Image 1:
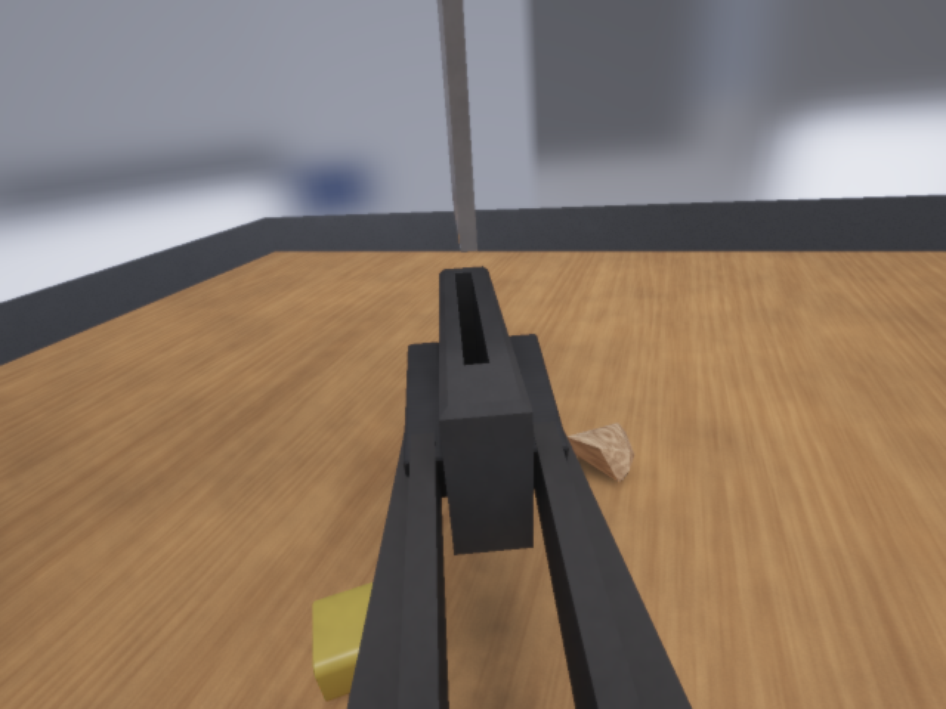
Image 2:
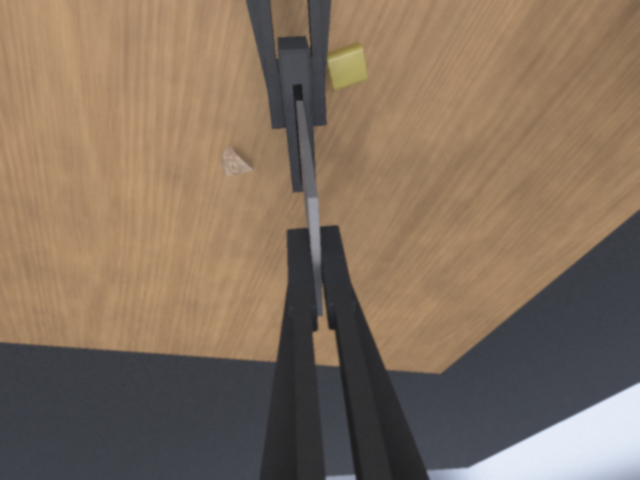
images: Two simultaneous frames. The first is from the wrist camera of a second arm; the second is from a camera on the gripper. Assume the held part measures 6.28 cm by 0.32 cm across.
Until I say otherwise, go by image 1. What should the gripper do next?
It's lined up and straight, so push it straight in.
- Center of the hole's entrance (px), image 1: (468, 308)
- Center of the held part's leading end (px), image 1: (462, 219)
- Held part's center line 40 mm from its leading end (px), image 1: (448, 27)
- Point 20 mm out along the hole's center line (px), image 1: (463, 234)
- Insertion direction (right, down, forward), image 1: [0.06, 0.89, 0.45]
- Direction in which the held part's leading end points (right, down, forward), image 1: [0.06, 0.89, 0.45]
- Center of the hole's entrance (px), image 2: (301, 139)
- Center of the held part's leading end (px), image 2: (303, 157)
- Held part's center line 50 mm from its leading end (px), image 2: (309, 209)
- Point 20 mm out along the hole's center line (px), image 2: (303, 154)
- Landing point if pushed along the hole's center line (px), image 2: (301, 139)
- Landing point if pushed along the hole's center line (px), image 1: (468, 308)
